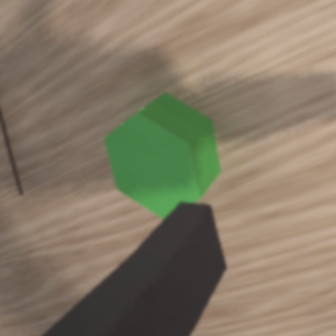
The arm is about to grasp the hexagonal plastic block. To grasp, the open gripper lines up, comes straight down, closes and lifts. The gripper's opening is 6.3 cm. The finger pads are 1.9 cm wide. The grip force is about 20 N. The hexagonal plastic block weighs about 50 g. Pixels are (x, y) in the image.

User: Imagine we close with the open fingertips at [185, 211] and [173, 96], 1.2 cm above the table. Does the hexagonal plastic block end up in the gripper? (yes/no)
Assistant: yes
